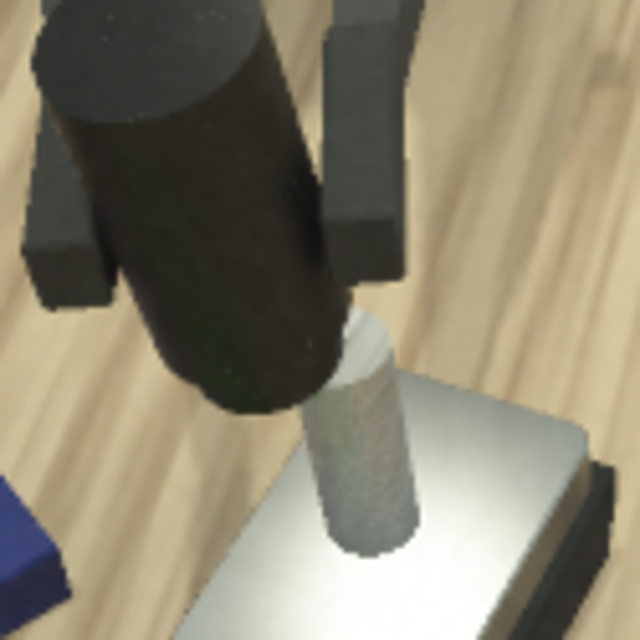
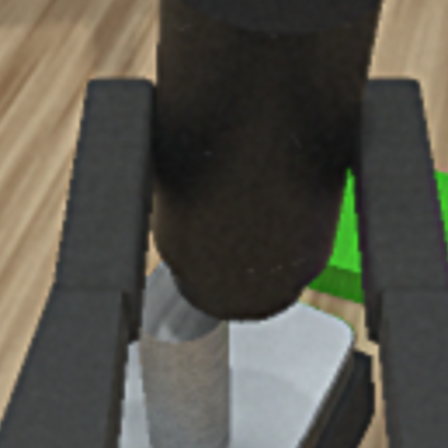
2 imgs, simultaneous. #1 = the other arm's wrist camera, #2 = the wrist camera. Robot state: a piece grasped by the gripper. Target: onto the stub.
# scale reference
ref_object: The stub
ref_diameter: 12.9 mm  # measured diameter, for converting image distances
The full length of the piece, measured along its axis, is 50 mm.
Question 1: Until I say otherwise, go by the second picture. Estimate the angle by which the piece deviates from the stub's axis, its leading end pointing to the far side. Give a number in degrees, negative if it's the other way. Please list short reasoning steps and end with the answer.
Leading end at (239,267)
30 mm back along its center line: (258,102)
If it were straight, that would be at (237,109)
The difference has a component of 6.0 px to the far side
At about 5.95 px/mm, that's 6.0 / 5.95 = 1.0 mm
Its back end leans asin(1.0 / 30) = 2° that way, so its leading end points to the near side
Answer: -2

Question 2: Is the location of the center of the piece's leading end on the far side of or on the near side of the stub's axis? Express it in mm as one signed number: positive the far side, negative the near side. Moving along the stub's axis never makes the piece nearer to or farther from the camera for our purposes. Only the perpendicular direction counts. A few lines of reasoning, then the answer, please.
The second picture: leading end at (239,267), stub at (180,301)
The first picture: leading end at (268,355), stub at (338,346)
Let g be the gap along the axis, d the offset away from the second picture's camera, and s the offset to the right in the second picture
s ≈ 8.1 mm
In the second picture it looks 3.8 mm out along the axis: 0.58 g + 0.81 d - 0.04 s = 3.8
In the first picture it looks 0.6 mm out along the axis: 0.69 g - 0.72 d + 0.07 s = 0.6
Solving: g = 3.1 mm, d = 2.9 mm
Answer: 2.9

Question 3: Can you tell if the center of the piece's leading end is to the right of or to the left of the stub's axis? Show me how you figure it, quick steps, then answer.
Leading end at (239,267), stub at (180,301)
Gap along the axis ≈ 3.1 mm
Pushed straight on, it lands at (239,281)
Its miss has a component of 60.3 px right
Scale that way ≈ 7.4 px/mm
Offset = 60.3 / 7.4 = 8.1 mm
Answer: Right

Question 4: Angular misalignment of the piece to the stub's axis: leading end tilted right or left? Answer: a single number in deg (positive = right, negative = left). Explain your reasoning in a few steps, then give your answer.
Leading end at (239,267)
30 mm back along its center line: (258,102)
If it were straight, that would be at (237,109)
The difference has a component of 21.5 px right
At about 8.58 px/mm, that's 21.5 / 8.58 = 2.5 mm
Its back end leans asin(2.5 / 30) = 5° that way, so its leading end points left
Answer: -5
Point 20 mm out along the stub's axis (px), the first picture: (314,226)
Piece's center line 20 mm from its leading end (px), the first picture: (224,240)
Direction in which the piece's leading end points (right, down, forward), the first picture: [0.20, 0.52, 0.83]
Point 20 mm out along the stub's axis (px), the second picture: (172,204)
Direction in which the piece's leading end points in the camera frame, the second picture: [-0.08, 0.77, 0.64]
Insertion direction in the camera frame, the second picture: [0.00, 0.74, 0.67]
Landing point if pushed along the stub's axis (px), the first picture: (272,372)

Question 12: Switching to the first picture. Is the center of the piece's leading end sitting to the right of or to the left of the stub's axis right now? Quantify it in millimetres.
8.4 mm left

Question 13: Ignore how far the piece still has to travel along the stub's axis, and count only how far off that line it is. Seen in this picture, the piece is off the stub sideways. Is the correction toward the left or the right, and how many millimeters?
Toward the right, 8.4 mm
